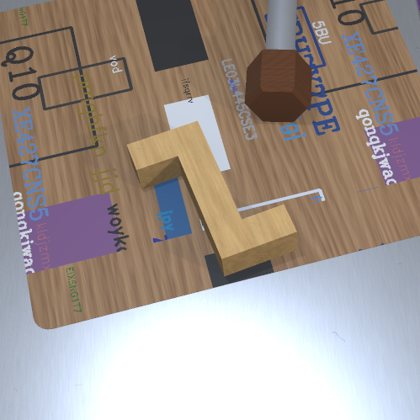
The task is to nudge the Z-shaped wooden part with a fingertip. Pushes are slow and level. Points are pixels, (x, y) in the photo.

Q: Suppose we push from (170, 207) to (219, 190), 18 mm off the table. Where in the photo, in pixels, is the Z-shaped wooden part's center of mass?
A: (210, 196)

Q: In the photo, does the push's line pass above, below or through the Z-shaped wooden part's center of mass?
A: Through it

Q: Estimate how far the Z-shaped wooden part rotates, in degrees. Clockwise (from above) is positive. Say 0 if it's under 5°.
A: 0
